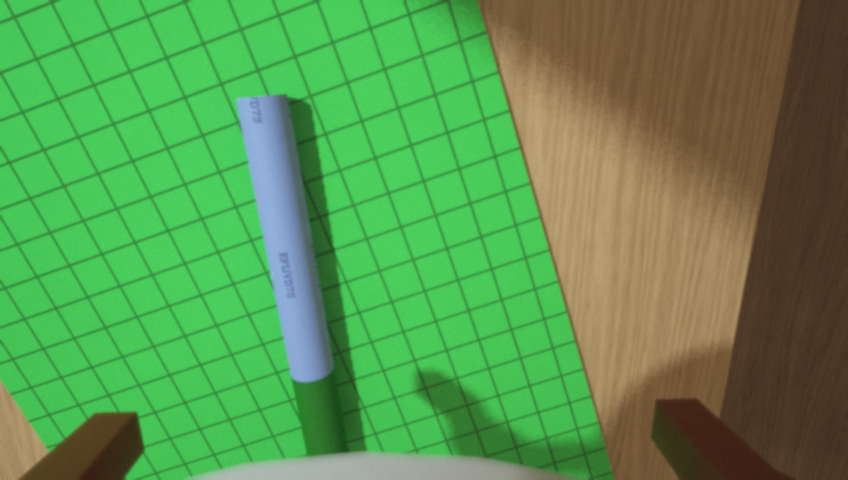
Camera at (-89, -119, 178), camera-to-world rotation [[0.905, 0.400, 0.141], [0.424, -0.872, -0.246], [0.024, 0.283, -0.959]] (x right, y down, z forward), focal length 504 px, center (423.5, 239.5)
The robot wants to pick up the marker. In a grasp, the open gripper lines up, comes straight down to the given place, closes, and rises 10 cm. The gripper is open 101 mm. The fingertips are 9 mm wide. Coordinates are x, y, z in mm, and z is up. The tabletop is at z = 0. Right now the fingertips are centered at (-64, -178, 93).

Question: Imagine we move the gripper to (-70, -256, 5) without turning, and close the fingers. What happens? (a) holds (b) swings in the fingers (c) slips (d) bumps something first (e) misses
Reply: a
